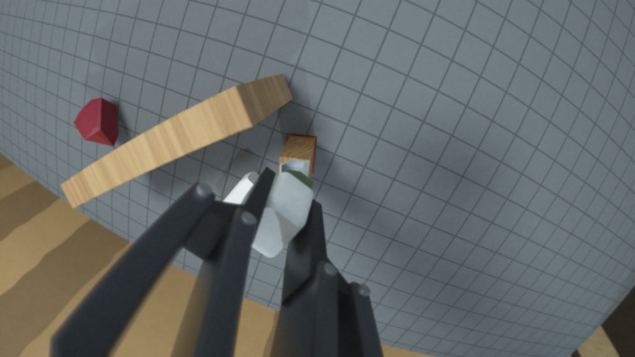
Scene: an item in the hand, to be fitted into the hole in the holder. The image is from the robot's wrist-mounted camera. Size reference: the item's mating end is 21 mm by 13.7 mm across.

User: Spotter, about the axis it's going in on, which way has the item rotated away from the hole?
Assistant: Clockwise
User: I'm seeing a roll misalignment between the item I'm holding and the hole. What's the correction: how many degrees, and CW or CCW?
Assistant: 33.0° CCW
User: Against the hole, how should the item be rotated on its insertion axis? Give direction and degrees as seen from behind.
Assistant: Anticlockwise 33.0°
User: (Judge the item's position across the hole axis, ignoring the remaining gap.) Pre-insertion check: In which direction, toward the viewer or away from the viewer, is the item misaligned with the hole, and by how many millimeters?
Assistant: Toward the viewer, 2 mm
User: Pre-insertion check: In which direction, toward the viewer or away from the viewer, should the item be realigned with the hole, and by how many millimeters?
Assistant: Away from the viewer, 2 mm
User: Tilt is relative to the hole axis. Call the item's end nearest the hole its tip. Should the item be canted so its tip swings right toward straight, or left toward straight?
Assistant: Left
